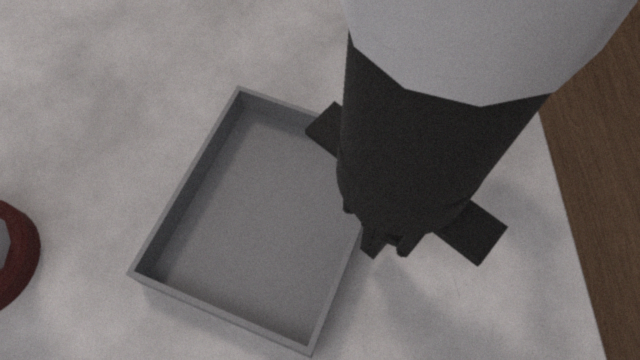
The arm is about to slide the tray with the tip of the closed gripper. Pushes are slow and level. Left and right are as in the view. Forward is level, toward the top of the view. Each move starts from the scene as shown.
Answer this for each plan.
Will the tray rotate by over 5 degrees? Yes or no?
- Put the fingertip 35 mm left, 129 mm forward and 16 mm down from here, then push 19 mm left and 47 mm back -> No
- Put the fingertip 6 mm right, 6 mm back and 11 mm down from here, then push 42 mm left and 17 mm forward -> No
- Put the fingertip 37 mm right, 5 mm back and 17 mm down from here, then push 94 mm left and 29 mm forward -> No
